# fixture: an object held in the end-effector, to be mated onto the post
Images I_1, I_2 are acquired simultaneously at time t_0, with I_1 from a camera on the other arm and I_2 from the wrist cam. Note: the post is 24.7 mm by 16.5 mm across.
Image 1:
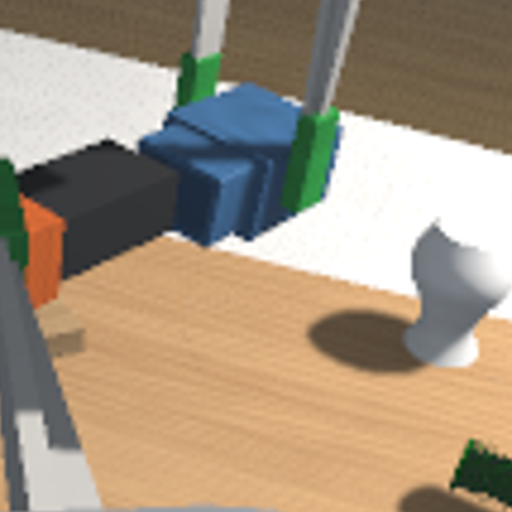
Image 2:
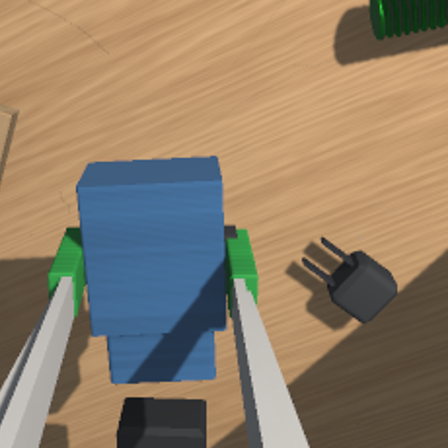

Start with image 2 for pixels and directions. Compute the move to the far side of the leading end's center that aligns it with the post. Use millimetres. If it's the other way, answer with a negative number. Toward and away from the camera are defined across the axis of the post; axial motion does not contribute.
-7
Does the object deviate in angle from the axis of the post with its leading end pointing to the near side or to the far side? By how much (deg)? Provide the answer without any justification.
Near side, 2 deg
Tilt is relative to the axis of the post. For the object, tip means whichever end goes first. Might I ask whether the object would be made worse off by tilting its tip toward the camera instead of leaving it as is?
Yes
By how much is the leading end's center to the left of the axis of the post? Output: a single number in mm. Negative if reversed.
-1
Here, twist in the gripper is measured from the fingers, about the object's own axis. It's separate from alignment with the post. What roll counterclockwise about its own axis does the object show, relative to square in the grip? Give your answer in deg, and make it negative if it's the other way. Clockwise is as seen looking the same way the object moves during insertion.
0
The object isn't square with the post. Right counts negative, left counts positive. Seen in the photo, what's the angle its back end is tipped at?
2°
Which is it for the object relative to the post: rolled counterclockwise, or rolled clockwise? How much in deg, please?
Counterclockwise, 4 deg
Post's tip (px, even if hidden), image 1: [144, 182]
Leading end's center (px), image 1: [171, 192]
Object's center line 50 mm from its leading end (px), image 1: [272, 146]
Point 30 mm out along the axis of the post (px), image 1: [216, 151]
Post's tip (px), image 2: [162, 412]
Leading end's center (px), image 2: [164, 362]
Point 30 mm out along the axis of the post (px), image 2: [160, 320]
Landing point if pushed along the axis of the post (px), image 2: [164, 397]
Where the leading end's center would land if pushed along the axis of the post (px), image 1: [141, 206]
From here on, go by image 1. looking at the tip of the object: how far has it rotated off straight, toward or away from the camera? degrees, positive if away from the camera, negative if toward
-3°
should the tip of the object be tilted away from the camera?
yes
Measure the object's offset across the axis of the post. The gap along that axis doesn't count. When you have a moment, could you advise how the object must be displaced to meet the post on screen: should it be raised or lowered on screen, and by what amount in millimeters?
Raised, 5 mm
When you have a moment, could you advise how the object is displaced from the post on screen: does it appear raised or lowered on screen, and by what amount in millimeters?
Lowered, 5 mm
